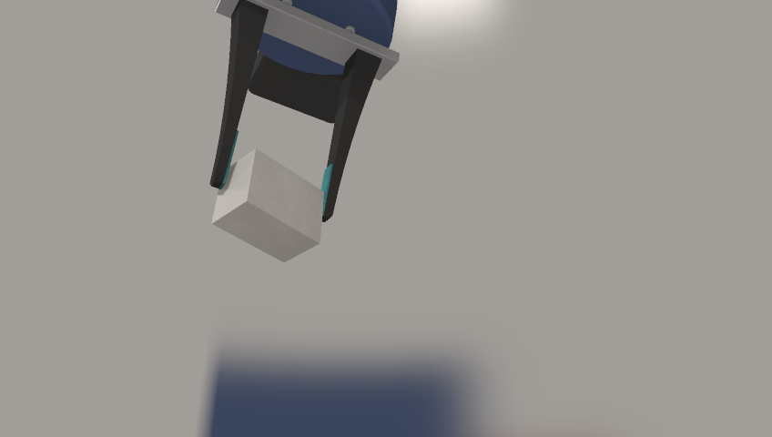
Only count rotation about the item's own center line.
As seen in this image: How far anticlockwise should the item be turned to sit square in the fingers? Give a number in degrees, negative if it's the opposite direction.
19
